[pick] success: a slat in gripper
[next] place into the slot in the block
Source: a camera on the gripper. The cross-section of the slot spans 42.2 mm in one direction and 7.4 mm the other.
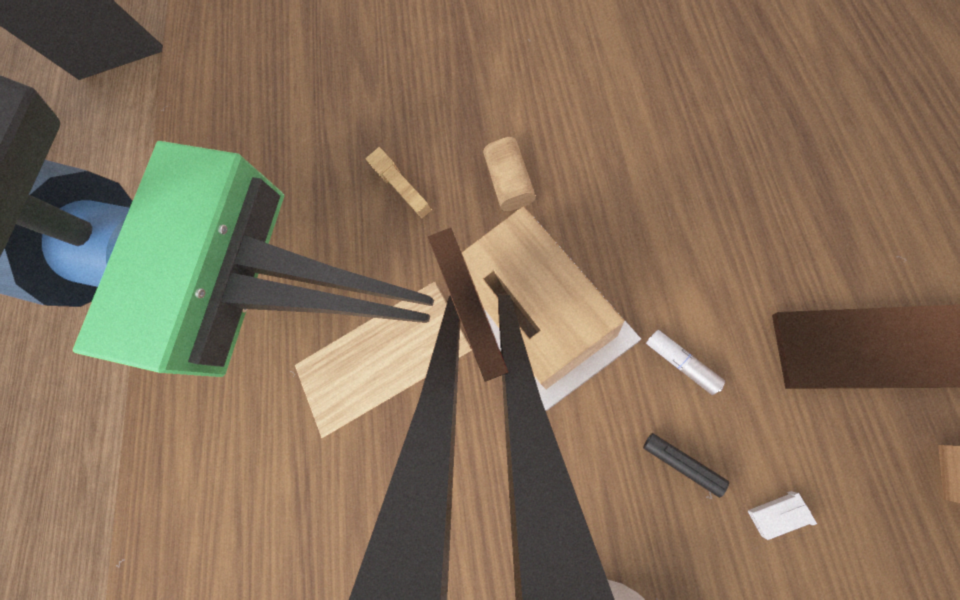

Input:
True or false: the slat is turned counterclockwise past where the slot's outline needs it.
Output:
False
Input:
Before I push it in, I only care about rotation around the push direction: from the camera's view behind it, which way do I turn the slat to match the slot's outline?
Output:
Counterclockwise
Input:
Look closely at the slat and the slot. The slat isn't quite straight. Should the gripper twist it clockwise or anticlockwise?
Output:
anticlockwise
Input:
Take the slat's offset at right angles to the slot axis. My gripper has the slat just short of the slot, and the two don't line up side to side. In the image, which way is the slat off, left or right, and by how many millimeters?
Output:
Left, 16.0 mm
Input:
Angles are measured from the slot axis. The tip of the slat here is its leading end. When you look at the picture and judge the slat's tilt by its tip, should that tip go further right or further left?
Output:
The tip should go further right.
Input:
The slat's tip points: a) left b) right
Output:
a
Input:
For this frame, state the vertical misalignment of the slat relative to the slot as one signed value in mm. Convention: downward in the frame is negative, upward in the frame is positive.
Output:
-2.4 mm
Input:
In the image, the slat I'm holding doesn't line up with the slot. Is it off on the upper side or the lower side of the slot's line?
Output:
lower
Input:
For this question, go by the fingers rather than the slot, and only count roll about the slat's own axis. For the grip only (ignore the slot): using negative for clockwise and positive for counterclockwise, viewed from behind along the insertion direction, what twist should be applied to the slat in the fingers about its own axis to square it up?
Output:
-21°
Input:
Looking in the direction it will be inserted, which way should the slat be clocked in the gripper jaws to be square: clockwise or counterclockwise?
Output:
Clockwise
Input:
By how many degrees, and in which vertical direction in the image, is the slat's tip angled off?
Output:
17° up
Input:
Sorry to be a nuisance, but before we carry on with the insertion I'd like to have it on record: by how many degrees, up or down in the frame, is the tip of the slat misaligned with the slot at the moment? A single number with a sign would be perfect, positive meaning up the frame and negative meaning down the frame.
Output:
+17°
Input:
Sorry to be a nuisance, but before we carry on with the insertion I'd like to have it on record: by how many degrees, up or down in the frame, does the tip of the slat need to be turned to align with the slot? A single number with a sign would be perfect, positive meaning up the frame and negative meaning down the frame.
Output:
-17°
